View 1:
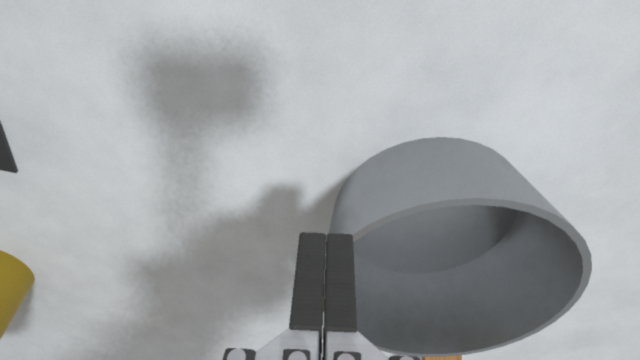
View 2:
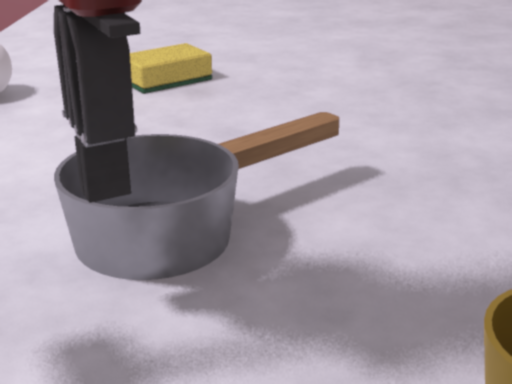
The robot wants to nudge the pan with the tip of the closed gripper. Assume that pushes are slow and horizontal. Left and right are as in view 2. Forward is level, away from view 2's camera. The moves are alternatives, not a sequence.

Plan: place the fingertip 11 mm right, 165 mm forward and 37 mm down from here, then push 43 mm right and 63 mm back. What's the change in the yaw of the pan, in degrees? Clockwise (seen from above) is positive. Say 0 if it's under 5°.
31

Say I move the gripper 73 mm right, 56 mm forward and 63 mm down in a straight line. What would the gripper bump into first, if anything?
The pan

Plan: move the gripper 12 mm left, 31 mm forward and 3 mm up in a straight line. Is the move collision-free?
Yes.
